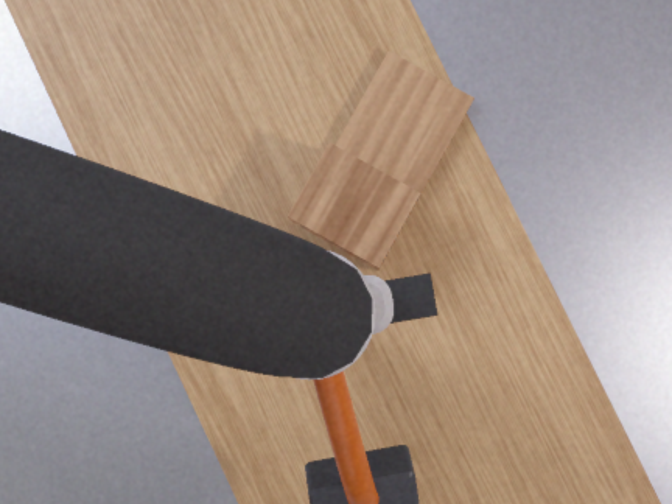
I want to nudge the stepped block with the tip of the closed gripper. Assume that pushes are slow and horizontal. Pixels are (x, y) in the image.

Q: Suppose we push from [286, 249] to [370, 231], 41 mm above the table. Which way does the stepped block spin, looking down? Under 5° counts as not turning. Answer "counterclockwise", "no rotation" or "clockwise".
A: counterclockwise
